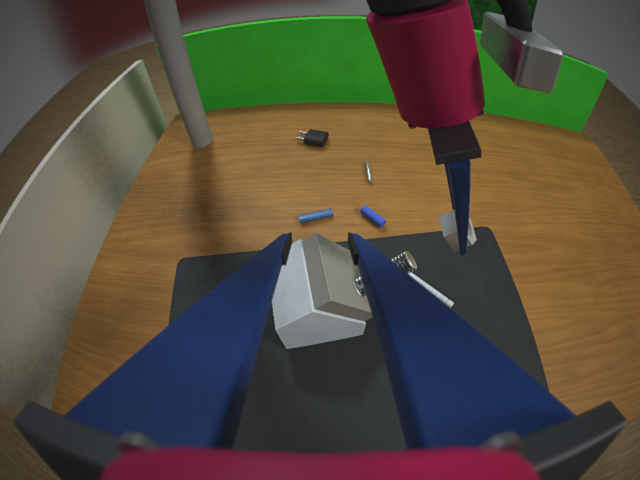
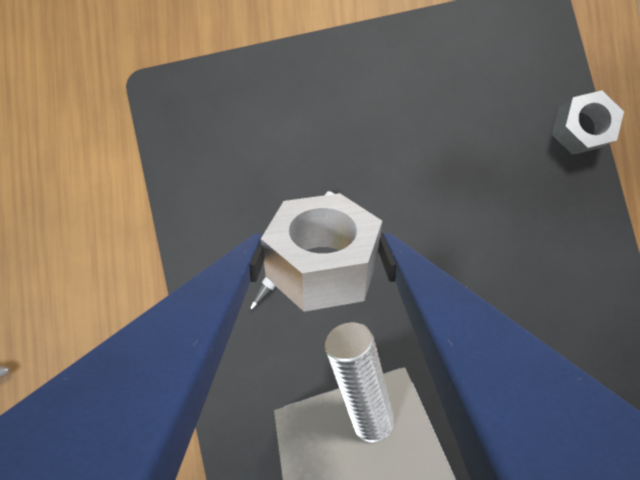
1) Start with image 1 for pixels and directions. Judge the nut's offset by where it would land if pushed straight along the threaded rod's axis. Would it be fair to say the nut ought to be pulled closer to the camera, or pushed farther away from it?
pushed

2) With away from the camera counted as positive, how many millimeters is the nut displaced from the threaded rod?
-4.8 mm

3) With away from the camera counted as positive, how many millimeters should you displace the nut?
4.8 mm

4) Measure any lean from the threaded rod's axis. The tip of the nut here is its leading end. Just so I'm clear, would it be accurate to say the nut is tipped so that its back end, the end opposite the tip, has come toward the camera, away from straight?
Yes

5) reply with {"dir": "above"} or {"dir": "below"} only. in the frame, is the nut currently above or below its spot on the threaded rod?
{"dir": "above"}

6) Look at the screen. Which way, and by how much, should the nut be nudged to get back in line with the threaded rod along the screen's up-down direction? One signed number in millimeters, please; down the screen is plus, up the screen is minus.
+3.8 mm

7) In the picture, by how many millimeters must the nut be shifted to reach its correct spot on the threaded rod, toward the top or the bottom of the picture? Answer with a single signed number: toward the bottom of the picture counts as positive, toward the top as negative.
+3.8 mm

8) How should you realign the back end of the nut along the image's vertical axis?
Tilt it up

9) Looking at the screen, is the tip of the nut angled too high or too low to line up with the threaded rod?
Too high

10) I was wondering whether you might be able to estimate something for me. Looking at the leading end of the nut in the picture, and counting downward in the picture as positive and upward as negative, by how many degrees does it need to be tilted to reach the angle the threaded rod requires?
+6°
